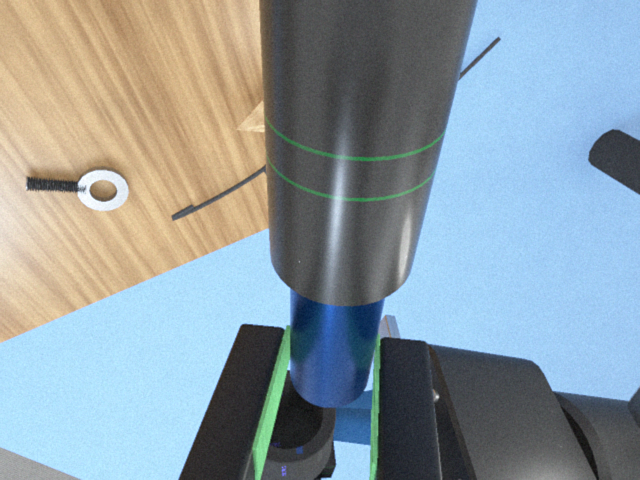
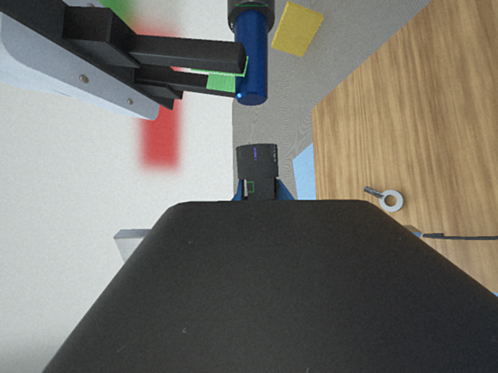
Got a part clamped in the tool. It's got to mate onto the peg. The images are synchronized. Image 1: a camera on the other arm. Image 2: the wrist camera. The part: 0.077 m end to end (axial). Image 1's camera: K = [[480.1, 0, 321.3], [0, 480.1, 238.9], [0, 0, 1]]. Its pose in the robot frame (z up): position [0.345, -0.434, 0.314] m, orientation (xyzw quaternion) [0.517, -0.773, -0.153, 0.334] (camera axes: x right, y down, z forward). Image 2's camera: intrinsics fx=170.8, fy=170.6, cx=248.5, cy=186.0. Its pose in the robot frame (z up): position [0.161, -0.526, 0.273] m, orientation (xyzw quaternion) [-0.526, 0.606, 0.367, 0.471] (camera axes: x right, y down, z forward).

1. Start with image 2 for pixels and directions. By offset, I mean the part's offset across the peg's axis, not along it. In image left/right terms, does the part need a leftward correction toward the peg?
Yes

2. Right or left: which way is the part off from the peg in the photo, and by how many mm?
Right, 3 mm

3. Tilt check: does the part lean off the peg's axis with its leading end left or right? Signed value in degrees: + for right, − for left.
-3

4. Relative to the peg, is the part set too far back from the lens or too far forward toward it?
Too far back from the lens, 11 mm.

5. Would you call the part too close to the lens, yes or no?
No

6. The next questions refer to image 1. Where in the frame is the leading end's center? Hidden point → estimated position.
(288, 413)

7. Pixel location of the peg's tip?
(329, 373)

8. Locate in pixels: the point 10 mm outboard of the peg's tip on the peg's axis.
(327, 393)

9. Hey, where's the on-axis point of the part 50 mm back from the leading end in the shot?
(288, 470)

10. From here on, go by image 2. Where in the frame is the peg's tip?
(251, 100)

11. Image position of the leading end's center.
(256, 146)

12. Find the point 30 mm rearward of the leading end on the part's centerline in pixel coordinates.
(258, 188)

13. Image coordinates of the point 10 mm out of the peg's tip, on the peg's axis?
(251, 117)

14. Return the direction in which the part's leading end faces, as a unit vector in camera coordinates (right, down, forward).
[-0.06, -0.99, -0.10]

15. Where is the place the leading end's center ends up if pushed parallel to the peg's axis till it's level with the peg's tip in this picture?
(256, 106)

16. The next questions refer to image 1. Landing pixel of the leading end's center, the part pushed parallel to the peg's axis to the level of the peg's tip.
(287, 363)
